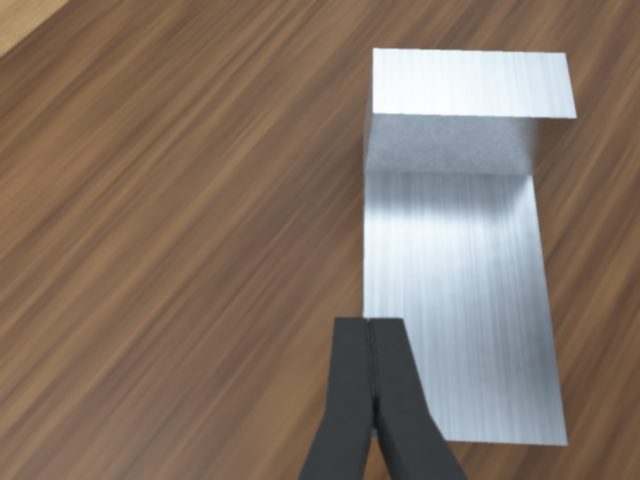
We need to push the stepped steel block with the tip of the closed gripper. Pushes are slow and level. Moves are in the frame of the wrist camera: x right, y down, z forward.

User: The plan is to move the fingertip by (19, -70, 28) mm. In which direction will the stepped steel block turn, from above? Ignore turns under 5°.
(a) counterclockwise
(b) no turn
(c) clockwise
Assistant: c

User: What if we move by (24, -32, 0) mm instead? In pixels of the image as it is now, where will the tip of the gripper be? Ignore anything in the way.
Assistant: (462, 205)

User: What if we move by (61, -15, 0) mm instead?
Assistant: (612, 273)

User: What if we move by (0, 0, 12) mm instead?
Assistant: (363, 325)
